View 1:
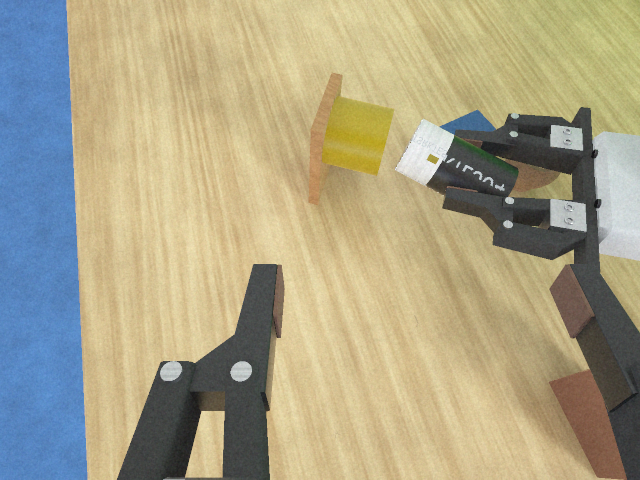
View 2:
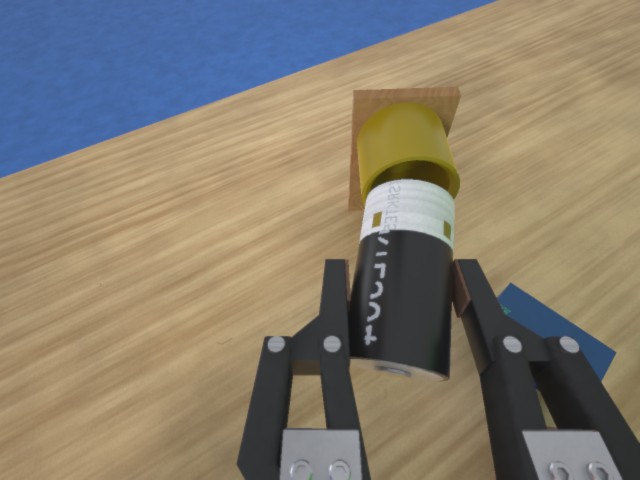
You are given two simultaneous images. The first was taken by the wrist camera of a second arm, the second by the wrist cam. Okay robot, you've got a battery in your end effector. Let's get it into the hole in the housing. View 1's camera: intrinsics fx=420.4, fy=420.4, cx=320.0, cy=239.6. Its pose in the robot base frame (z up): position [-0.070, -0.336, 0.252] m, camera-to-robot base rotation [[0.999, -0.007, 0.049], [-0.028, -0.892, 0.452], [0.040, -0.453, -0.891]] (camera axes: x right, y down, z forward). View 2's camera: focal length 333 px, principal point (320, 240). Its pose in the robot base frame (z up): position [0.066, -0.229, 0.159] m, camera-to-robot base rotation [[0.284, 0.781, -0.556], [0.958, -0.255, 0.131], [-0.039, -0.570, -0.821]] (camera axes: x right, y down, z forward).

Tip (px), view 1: (408, 144)
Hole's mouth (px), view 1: (385, 143)
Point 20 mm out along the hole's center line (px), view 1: (417, 150)
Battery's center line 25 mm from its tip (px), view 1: (445, 164)
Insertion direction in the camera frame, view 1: [-0.96, -0.25, 0.08]
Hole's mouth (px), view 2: (409, 193)
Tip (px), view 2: (408, 205)
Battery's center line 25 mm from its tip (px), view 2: (403, 264)
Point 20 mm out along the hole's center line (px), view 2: (417, 231)
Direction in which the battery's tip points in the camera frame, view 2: [0.20, -0.88, 0.43]
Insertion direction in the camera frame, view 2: [0.01, -0.82, 0.57]
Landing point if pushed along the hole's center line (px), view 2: (404, 181)
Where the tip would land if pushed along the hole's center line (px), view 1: (386, 139)
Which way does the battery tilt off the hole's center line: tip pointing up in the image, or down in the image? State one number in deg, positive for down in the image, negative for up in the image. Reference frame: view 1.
-14
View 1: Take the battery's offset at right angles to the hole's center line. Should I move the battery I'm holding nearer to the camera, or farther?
I should move it farther.
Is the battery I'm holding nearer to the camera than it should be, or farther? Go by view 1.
It's nearer than it should be.
